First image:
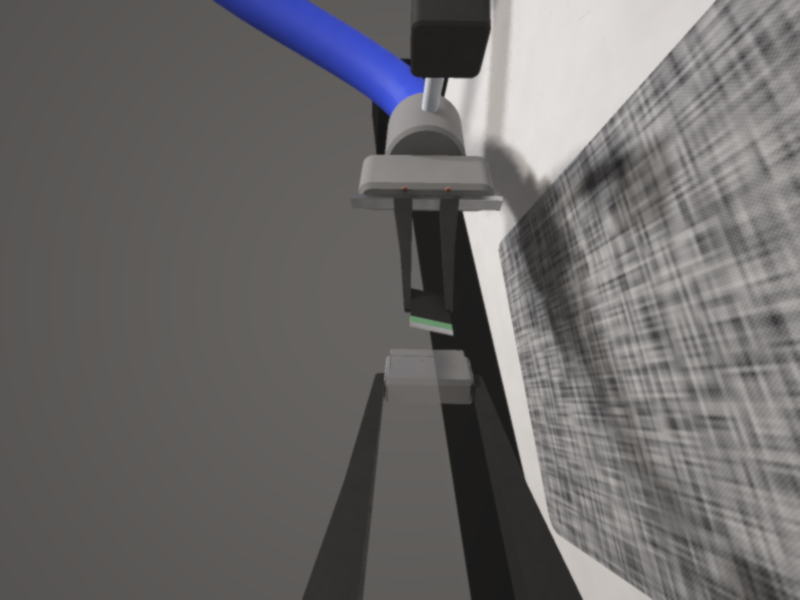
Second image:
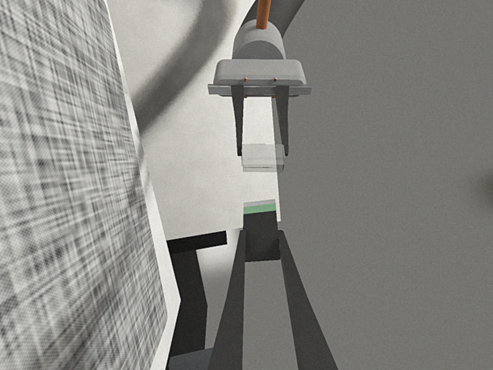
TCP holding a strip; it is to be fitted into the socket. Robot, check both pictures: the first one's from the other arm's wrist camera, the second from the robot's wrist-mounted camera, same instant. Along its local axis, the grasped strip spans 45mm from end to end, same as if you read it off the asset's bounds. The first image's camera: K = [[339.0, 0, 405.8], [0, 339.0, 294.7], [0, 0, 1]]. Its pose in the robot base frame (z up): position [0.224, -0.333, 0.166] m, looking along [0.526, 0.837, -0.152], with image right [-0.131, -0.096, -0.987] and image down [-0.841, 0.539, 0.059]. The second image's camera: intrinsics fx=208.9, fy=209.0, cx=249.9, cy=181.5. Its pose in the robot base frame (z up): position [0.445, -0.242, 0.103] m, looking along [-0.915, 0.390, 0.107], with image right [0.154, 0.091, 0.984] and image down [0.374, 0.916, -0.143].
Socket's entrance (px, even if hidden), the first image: (426, 358)
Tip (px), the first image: (431, 330)
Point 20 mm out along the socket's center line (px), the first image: (425, 335)
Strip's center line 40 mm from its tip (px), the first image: (429, 296)
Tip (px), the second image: (259, 201)
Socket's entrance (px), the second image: (263, 168)
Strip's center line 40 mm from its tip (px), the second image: (260, 252)
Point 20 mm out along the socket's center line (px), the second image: (264, 188)
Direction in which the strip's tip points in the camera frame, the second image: [0.00, -0.78, 0.62]
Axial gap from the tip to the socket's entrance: 29.9 mm
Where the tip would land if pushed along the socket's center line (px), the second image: (258, 170)
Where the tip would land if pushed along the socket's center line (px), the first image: (434, 364)
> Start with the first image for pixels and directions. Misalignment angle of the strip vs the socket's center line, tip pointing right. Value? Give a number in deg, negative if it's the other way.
0
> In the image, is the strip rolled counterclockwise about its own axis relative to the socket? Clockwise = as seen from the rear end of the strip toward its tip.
Yes
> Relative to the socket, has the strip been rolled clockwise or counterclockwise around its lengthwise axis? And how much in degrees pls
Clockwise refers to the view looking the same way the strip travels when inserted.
Counterclockwise, 13 degrees
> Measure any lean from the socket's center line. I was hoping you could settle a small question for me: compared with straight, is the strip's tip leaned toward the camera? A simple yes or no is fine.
No
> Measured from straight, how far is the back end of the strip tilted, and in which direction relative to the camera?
2°, toward the camera
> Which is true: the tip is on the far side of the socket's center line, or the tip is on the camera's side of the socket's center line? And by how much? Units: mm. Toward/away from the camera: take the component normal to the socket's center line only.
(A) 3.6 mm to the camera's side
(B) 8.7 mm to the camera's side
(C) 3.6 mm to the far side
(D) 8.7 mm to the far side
C
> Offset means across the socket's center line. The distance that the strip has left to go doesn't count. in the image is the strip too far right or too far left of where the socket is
too far right
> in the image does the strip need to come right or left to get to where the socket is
left
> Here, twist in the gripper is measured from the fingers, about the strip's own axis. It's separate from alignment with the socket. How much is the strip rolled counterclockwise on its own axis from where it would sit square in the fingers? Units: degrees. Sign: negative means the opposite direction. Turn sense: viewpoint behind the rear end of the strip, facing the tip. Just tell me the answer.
13
